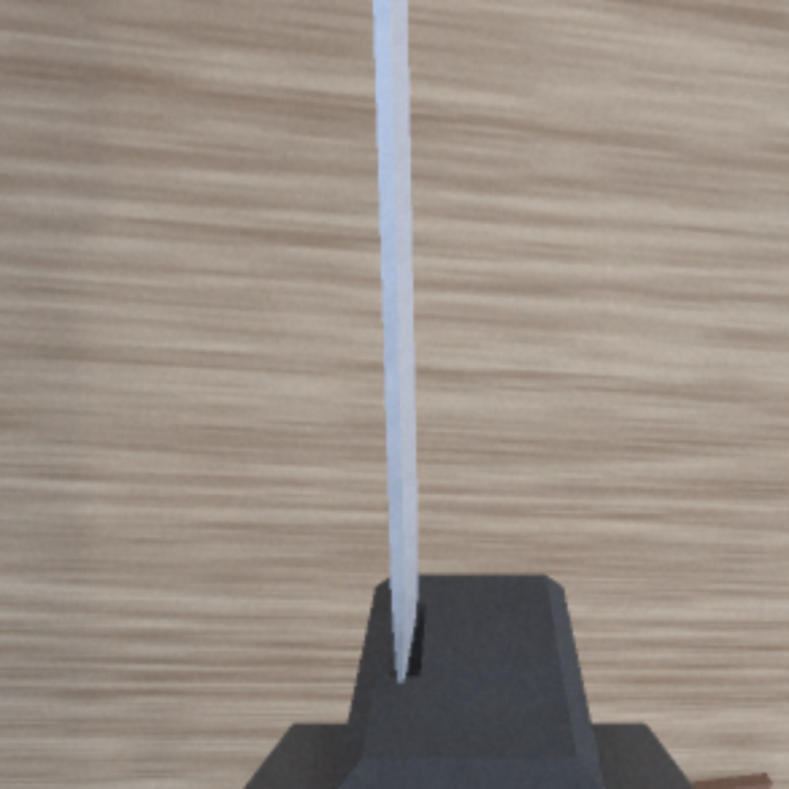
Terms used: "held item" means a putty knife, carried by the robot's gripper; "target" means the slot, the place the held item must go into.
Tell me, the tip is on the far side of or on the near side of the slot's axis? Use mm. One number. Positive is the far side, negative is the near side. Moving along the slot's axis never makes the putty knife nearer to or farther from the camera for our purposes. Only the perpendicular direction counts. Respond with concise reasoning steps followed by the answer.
Tip at (407, 645), slot at (409, 637)
Gap along the axis ≈ 2.1 mm
Pushed straight in, it lands at (408, 665)
Its miss has a component of 27.9 px to the near side
Scale that way ≈ 3.99 px/mm
Offset = 27.9 / 3.99 = 7.0 mm
Answer: -7.0
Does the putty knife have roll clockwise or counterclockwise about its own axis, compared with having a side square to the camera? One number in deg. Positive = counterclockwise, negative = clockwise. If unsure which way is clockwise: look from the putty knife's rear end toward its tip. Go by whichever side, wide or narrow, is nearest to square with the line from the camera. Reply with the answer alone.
-5
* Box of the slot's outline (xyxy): [388, 604, 426, 676]
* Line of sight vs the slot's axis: 68°
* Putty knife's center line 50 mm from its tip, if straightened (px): (392, 40)
